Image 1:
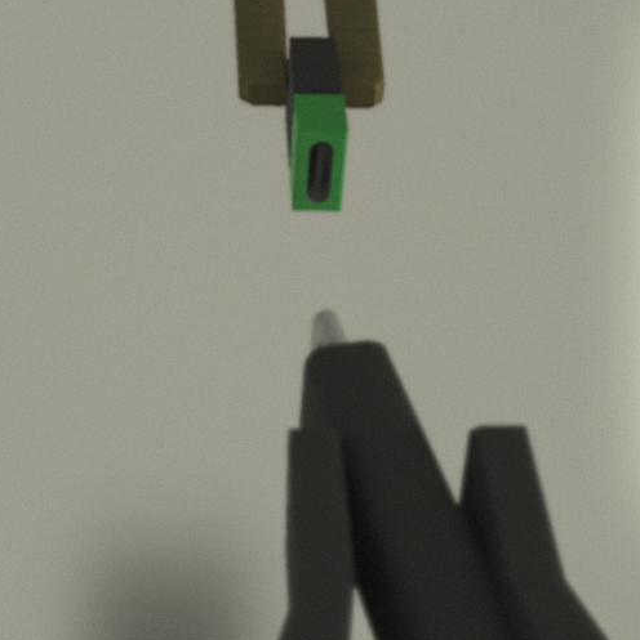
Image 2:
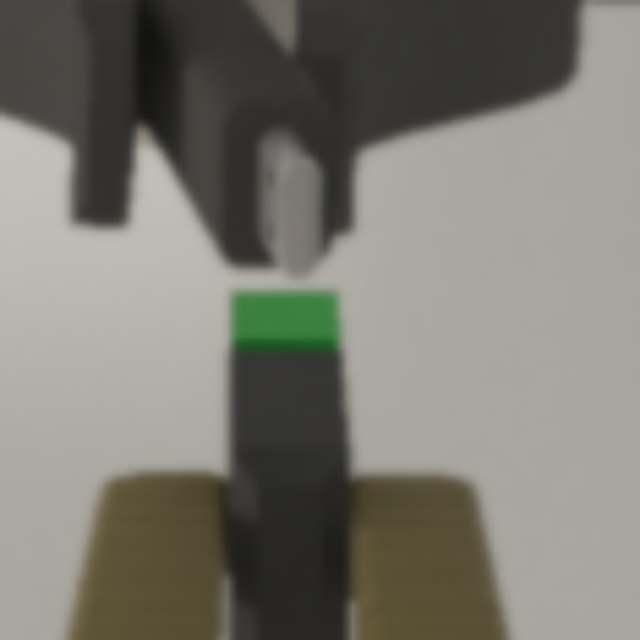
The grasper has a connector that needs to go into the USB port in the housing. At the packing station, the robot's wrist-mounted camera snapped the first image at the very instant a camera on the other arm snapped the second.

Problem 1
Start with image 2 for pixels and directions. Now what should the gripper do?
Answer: Tilt the connector's back end 11.3° to the right, pivoting on its leading end. Move the connector 2 mm to the left. Then push it straight in.
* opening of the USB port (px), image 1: [319, 172]
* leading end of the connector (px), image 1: [322, 339]
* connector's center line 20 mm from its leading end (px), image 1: [380, 484]
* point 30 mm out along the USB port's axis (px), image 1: [337, 339]
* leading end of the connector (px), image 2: [300, 220]
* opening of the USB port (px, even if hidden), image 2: [283, 388]
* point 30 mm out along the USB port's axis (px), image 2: [276, 216]
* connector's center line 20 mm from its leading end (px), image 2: [239, 128]
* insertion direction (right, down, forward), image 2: [0.02, 0.28, -0.96]
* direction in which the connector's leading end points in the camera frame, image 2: [0.21, 0.28, -0.94]
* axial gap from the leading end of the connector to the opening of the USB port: 30 mm
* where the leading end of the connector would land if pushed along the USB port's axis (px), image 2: [311, 392]
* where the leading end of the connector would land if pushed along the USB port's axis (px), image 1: [306, 174]
